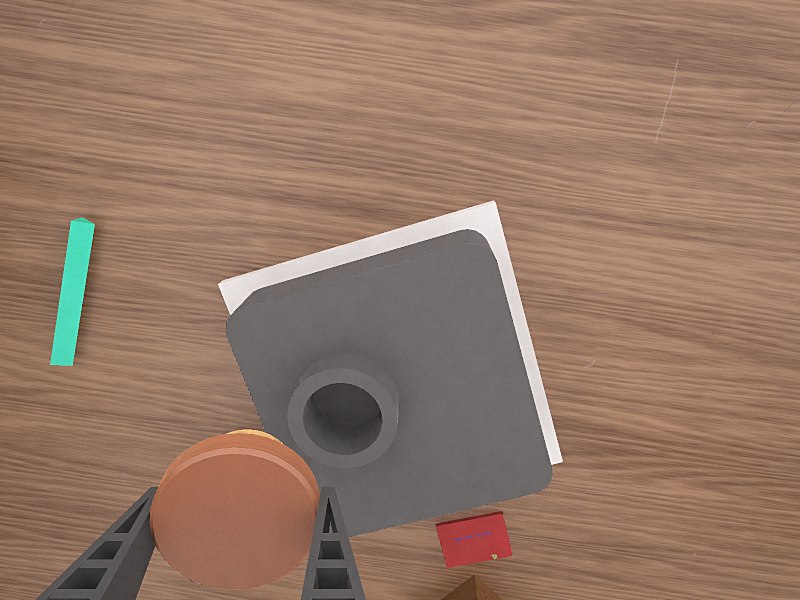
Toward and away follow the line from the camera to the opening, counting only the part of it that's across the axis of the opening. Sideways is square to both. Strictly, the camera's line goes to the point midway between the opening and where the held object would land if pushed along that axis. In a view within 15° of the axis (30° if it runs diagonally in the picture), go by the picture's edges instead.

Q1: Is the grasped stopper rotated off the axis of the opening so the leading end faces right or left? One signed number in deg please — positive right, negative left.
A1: -8
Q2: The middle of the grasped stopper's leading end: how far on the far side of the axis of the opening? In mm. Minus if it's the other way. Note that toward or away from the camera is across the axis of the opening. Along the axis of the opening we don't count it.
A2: -6.6
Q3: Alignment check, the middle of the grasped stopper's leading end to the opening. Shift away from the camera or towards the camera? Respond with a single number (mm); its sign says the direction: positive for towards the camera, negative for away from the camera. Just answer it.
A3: -6.6
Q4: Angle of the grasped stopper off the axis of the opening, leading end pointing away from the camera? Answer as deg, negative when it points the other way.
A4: 3
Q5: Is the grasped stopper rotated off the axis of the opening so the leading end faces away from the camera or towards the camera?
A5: away
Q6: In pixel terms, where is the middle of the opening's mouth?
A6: [342, 419]
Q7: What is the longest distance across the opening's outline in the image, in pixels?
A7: 80
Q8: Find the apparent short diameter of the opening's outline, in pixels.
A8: 71
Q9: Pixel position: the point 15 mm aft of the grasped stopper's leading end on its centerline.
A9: [240, 503]
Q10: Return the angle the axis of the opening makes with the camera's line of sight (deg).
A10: 29
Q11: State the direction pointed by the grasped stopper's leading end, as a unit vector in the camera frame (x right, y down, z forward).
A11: [-0.11, -0.29, 0.95]
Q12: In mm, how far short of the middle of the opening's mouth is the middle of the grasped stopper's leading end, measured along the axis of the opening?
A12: 55.9 mm
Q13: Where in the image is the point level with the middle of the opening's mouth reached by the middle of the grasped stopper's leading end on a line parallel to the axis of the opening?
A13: [290, 383]
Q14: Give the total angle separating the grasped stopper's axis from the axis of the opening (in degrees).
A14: 9
